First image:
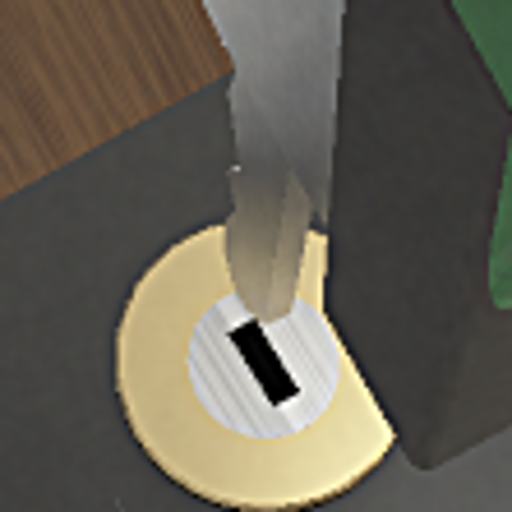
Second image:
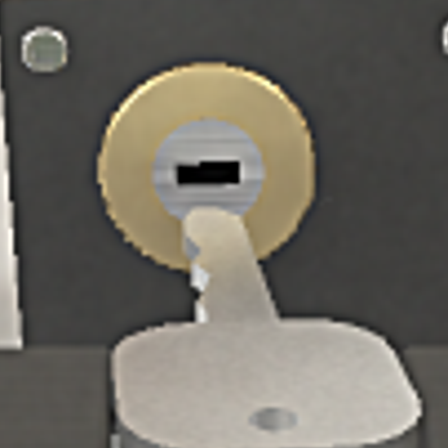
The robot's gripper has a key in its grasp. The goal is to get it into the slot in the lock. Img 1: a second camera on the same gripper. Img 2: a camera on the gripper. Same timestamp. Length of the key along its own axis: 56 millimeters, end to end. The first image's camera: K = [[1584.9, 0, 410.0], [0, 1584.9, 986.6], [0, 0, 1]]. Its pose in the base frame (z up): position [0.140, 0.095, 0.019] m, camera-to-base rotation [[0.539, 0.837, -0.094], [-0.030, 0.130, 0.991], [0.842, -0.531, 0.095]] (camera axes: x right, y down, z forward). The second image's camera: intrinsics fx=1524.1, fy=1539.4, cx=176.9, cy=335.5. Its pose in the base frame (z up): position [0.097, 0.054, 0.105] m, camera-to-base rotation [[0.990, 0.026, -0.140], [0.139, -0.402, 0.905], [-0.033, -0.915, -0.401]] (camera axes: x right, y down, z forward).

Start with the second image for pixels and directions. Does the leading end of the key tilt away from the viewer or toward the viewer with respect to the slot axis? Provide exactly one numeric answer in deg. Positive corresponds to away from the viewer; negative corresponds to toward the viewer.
-0.5

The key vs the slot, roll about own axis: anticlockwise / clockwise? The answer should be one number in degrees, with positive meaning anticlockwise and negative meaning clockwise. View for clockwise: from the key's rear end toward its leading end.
-1.9

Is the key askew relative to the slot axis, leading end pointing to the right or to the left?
left

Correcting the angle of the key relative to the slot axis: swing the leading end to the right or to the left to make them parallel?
right

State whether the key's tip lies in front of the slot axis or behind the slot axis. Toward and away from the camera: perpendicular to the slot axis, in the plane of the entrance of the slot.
behind
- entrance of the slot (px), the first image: [264, 362]
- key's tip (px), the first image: [253, 291]
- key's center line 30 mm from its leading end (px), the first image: [277, 104]
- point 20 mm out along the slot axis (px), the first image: [267, 252]
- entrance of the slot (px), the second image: [207, 173]
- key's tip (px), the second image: [204, 218]
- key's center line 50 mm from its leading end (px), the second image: [270, 430]
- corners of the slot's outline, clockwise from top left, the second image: [175, 163], [239, 160], [240, 184], [176, 186]
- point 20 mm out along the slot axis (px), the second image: [211, 232]
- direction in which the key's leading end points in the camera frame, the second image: [-0.09, -0.40, 0.91]
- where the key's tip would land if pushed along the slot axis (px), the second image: [202, 180]
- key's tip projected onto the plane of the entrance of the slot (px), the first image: [252, 361]

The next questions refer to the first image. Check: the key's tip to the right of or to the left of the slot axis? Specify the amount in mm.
left, 1.0 mm

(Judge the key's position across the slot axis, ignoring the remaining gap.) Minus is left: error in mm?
-1.0 mm

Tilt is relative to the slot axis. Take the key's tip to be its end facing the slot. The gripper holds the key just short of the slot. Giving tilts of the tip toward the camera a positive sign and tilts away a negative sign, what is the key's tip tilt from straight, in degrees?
-4.5°

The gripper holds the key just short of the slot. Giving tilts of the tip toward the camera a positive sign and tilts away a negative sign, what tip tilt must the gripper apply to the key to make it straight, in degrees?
+4.5°
